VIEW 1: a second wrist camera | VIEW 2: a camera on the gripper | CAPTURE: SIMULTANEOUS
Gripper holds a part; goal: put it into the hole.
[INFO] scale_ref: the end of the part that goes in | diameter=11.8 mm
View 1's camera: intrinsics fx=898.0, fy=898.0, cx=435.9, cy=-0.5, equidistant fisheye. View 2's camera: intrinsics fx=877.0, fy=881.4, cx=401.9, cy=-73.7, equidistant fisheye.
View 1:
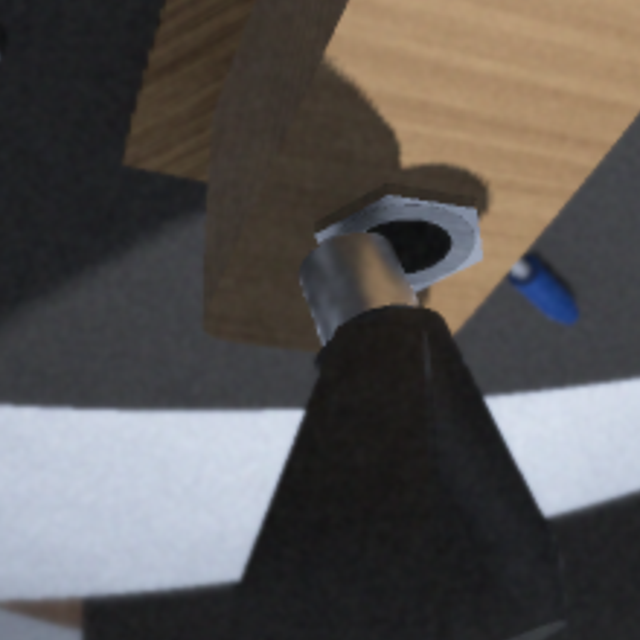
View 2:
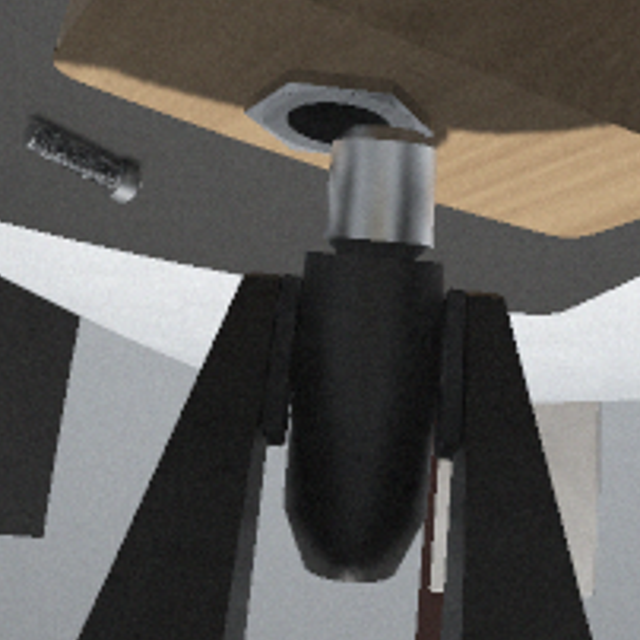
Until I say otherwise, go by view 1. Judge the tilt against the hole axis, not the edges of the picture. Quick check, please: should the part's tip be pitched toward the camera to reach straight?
Yes

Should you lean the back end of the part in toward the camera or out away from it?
away

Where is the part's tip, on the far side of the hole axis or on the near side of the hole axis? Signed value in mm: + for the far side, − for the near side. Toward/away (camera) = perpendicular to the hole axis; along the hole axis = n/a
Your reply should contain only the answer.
-4.8

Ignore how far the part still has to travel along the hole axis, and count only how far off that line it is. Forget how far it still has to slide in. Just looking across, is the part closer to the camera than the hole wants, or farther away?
closer

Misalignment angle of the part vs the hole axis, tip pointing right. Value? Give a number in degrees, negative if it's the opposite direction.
-15

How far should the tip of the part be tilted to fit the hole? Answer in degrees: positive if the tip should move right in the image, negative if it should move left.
+15°

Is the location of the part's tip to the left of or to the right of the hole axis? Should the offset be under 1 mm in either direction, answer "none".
left
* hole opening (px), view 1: (401, 248)
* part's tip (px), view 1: (341, 253)
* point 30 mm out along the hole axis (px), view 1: (431, 473)
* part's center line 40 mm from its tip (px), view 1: (476, 558)
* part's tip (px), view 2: (386, 131)
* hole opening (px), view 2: (338, 124)
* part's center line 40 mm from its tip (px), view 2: (356, 488)
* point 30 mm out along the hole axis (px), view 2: (310, 375)
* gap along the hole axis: 3.2 mm
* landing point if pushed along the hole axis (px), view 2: (389, 105)
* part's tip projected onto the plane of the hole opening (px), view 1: (340, 231)

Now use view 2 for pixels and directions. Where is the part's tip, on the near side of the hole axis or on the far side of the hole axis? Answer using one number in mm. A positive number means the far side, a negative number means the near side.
-6.7
